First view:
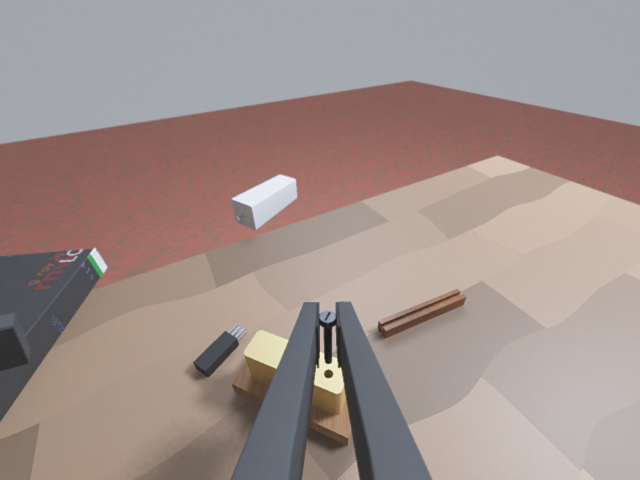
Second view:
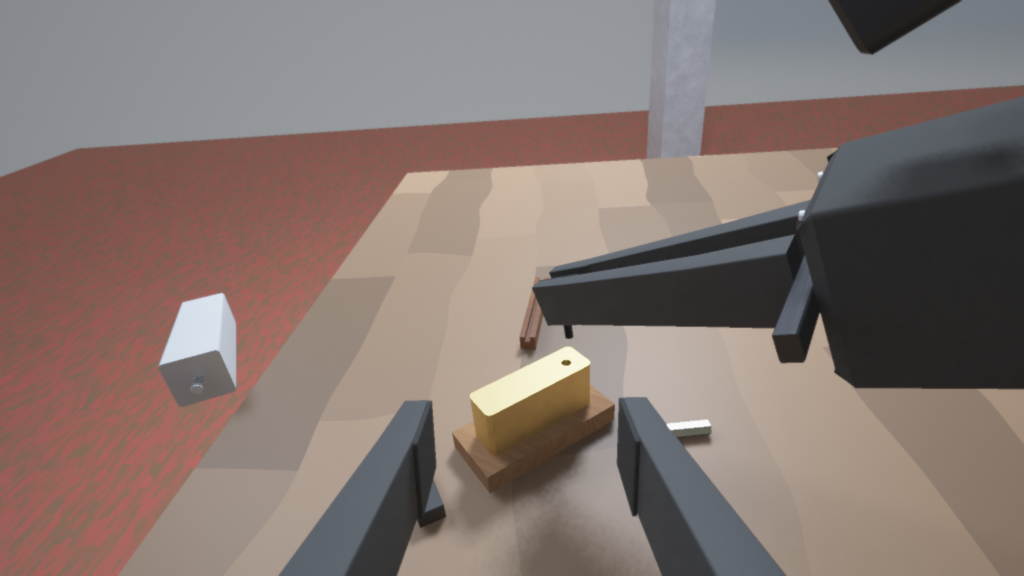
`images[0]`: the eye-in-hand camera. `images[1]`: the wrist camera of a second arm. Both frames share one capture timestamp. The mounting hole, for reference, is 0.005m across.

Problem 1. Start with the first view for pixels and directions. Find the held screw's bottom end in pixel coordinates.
(328, 361)
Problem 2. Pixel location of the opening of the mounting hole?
(328, 373)
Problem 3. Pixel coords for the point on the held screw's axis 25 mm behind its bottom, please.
(327, 323)
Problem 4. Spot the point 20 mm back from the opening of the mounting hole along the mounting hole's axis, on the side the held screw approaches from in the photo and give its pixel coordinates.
(328, 351)
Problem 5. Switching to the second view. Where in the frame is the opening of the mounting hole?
(566, 362)
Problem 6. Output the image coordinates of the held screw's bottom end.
(569, 337)
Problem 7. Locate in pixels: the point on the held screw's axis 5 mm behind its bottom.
(567, 327)
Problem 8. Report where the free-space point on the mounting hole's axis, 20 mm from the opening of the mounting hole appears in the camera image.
(565, 327)
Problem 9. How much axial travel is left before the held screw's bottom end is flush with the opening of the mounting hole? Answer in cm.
1.5 cm
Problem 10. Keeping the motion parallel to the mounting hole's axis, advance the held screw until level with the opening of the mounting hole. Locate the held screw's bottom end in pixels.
(570, 363)
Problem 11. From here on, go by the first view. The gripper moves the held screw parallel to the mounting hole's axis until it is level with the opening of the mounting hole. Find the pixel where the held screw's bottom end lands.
(328, 377)
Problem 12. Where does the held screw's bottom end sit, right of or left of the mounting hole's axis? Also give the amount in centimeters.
0.0 cm
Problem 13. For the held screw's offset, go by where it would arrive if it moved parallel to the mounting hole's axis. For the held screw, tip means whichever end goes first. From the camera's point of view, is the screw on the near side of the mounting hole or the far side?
The near side.
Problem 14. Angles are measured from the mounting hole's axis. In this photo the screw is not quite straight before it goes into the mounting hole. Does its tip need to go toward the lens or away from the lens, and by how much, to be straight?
Away from the lens, 7°
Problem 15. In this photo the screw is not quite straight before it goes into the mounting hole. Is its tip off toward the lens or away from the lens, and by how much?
Toward the lens, 7°
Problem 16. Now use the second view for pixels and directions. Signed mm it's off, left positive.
-2 mm
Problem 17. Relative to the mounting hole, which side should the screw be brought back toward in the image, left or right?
Left
